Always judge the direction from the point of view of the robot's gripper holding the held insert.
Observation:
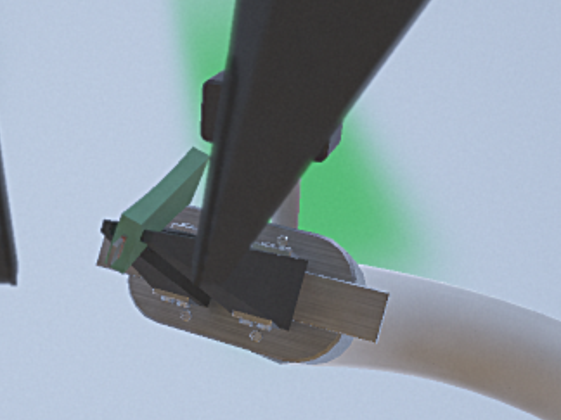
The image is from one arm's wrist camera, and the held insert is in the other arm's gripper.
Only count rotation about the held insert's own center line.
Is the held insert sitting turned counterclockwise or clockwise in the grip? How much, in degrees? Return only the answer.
counterclockwise, 19°
